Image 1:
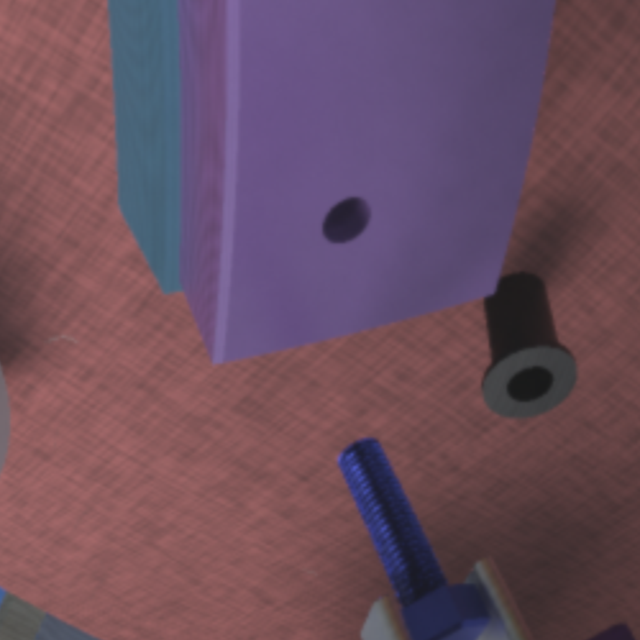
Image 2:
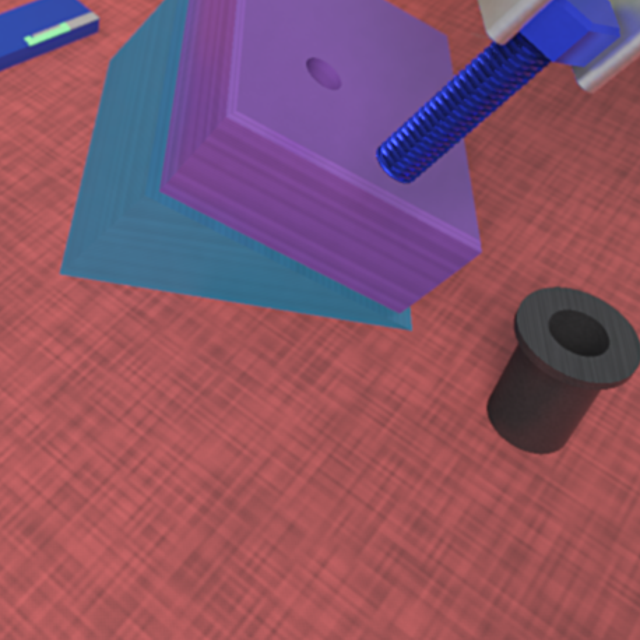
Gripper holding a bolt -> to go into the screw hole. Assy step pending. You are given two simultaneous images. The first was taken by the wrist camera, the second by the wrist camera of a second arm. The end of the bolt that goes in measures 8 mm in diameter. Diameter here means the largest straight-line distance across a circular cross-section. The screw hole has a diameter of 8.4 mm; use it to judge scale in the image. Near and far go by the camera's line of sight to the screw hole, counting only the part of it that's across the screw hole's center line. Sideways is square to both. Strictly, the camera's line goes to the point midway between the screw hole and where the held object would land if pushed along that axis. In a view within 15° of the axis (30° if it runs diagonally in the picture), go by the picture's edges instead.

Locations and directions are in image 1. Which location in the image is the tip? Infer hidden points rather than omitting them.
(358, 452)
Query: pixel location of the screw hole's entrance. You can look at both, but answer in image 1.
(347, 220)
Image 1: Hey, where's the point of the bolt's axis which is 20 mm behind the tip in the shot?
(402, 545)
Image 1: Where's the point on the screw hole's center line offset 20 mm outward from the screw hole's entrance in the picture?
(406, 303)
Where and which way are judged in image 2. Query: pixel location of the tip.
(394, 165)
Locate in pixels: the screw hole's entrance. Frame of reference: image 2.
(323, 73)
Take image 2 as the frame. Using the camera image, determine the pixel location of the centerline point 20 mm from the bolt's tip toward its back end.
(482, 86)
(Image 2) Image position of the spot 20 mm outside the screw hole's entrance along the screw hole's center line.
(390, 3)
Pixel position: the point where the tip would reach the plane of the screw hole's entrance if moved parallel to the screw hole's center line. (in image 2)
(336, 216)
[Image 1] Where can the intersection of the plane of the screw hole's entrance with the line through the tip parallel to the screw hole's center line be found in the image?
(327, 391)
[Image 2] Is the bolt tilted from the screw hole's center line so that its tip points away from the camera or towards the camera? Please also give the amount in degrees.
0.3° away
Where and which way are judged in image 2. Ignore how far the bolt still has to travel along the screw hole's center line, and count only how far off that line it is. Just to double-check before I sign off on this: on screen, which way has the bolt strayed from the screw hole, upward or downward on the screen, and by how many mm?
Downward, 20.0 mm
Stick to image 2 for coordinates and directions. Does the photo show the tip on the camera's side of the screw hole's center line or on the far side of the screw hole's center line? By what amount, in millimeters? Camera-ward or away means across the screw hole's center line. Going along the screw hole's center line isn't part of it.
32.6 mm to the camera's side
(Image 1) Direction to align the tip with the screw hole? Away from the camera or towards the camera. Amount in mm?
34.2 mm towards
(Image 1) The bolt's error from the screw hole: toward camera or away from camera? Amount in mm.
Away from camera, 34.2 mm.
